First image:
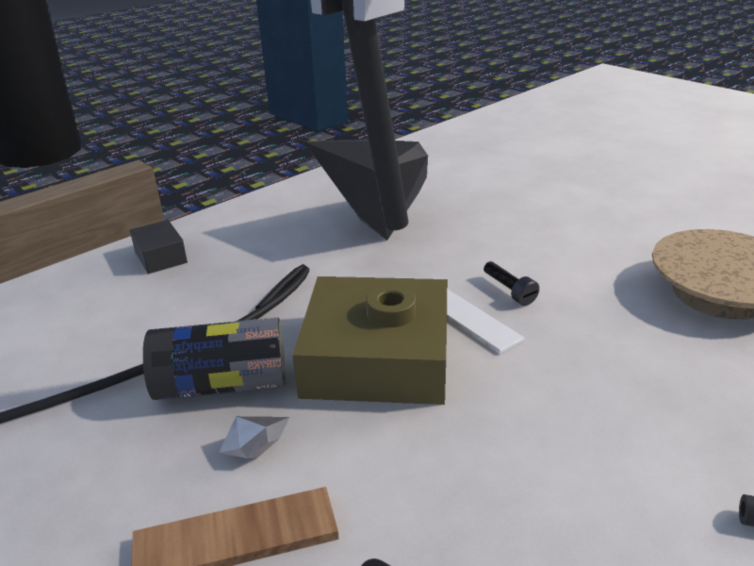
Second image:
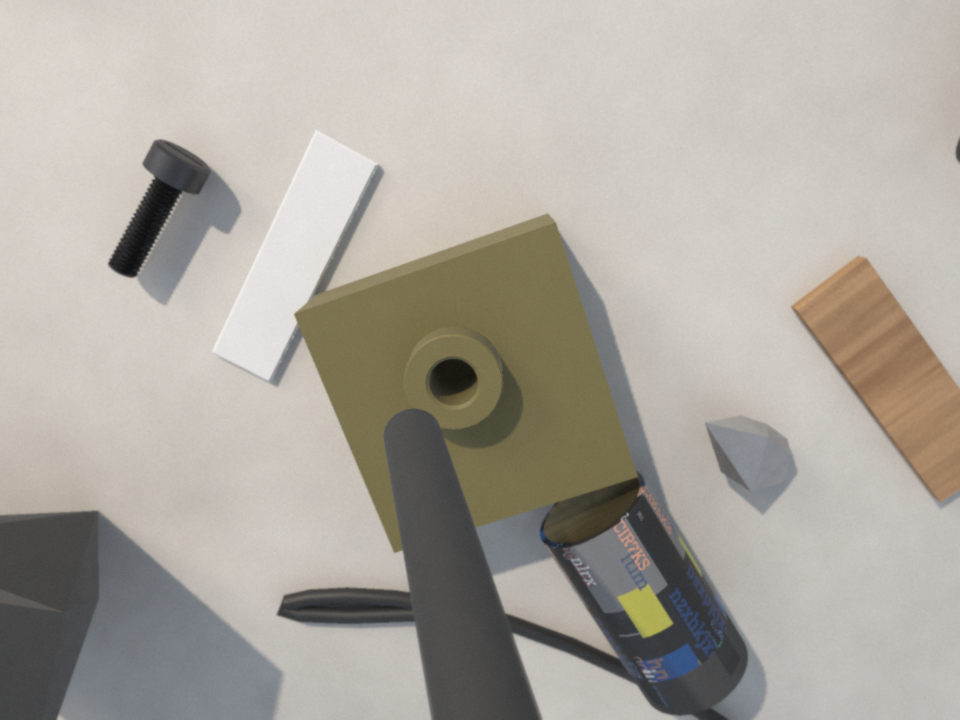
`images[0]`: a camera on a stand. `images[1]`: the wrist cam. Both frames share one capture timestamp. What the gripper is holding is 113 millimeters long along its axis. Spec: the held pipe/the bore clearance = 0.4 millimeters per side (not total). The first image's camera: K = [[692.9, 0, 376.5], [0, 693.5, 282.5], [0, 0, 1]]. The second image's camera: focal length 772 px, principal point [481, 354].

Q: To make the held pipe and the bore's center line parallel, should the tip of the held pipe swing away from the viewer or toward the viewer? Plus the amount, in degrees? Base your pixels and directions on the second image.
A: 1° away
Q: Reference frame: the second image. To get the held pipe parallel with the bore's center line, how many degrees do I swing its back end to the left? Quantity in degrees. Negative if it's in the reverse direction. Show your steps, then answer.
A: Tip at [412, 435]
50 mm back along its center line: [452, 590]
If it were straight, that would be at [374, 575]
The difference has a component of 79.4 px to the right
At about 7.74 px/mm, that's 79.4 / 7.74 = 10.3 mm
Its back end leans asin(10.3 / 50) = 12° that way, so its tip points to the left
So: +12
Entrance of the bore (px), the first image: [390, 297]
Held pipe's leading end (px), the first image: [396, 223]
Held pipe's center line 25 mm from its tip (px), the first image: [388, 177]
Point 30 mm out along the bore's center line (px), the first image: [389, 243]
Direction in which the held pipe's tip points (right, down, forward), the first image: [0.16, 0.74, 0.65]
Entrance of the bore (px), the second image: [453, 383]
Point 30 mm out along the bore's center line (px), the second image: [446, 427]
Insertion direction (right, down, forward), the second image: [0.01, -0.26, 0.97]
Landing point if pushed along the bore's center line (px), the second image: [427, 378]
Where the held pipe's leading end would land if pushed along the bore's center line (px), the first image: [397, 291]
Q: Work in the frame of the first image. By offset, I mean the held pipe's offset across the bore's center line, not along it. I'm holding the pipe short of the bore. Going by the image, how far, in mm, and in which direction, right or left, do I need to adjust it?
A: 3.5 mm, left
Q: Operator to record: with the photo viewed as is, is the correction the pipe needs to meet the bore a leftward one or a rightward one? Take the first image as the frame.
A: Leftward
